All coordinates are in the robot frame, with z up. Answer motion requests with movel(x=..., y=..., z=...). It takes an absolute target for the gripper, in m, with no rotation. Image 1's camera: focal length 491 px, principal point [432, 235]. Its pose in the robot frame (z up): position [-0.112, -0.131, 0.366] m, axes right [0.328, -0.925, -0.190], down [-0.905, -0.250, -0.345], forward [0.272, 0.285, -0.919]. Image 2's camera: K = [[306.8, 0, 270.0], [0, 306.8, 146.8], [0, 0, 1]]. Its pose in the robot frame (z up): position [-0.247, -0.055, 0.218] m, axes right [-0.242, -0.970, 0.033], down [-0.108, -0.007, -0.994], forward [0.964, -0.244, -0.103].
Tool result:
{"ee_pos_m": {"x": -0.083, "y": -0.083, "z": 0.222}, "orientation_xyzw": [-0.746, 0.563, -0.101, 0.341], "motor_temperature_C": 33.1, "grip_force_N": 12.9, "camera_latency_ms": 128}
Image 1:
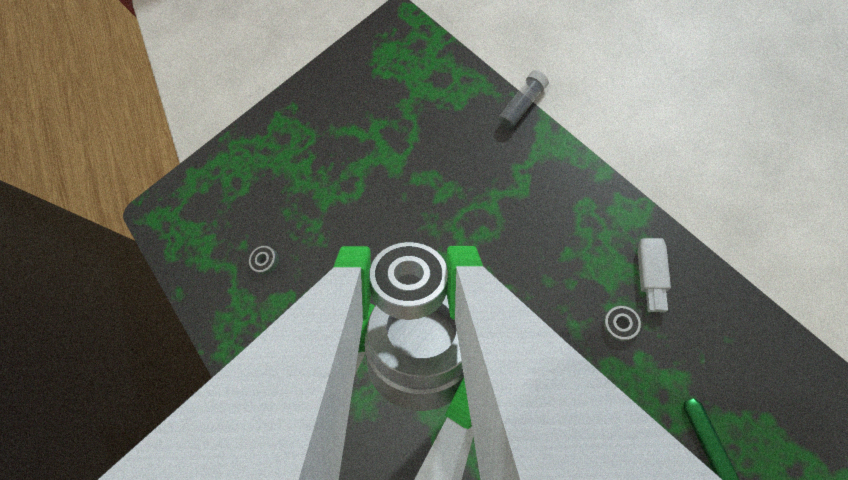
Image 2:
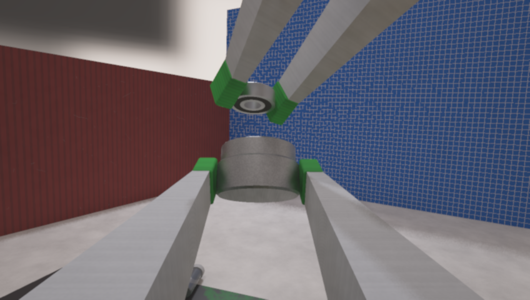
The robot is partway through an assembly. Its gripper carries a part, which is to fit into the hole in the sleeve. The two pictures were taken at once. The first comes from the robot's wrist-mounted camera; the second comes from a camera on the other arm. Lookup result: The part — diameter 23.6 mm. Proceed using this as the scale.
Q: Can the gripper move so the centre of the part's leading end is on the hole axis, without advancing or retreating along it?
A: movel(x=-0.081, y=-0.087, z=0.221)
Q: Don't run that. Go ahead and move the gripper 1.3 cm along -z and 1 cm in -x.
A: movel(x=-0.093, y=-0.083, z=0.209)
